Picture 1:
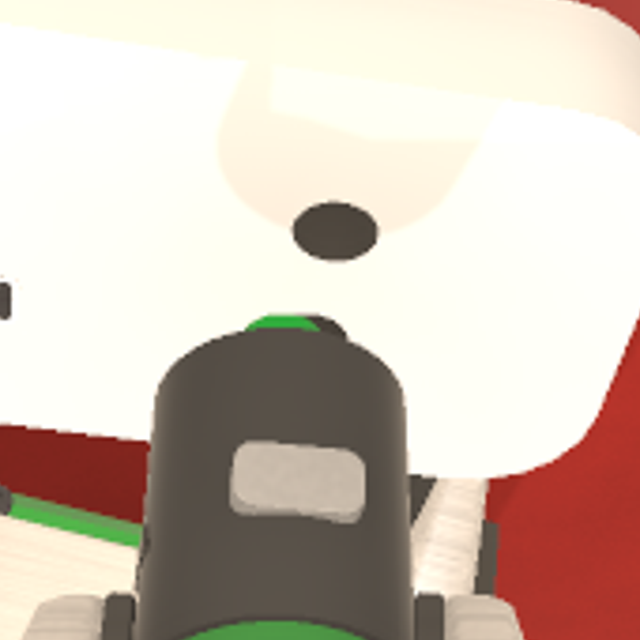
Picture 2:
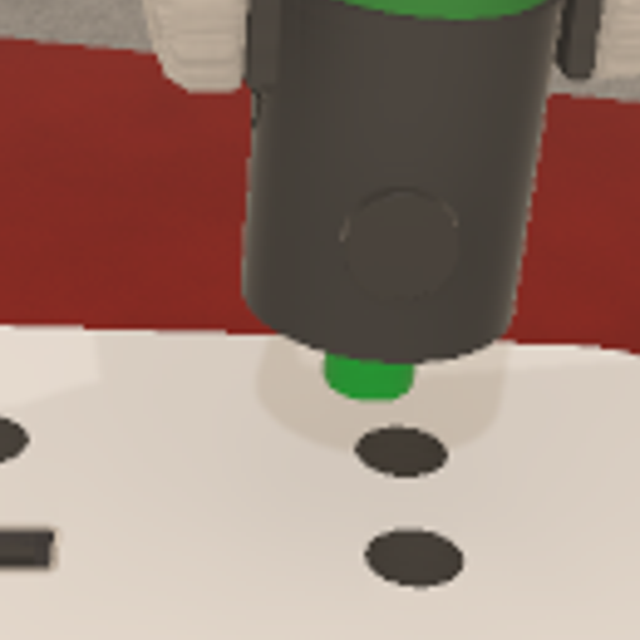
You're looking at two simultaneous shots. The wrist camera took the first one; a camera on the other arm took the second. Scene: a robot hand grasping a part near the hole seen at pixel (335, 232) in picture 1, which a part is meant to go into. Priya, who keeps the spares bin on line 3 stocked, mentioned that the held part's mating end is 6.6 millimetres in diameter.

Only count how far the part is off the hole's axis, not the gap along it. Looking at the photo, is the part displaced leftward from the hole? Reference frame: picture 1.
Yes
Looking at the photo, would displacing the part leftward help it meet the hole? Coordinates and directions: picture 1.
No
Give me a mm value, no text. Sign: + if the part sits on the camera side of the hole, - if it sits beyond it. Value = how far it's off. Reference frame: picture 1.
-3.4
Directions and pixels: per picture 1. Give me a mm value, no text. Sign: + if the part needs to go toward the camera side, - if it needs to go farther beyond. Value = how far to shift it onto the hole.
3.4
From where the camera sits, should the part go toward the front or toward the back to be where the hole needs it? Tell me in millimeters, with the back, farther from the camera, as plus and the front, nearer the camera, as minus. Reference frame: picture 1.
-3.4 mm
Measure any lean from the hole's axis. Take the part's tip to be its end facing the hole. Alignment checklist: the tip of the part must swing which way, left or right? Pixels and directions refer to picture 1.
right
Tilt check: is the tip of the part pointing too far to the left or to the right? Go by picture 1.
left
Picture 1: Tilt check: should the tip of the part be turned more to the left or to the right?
right
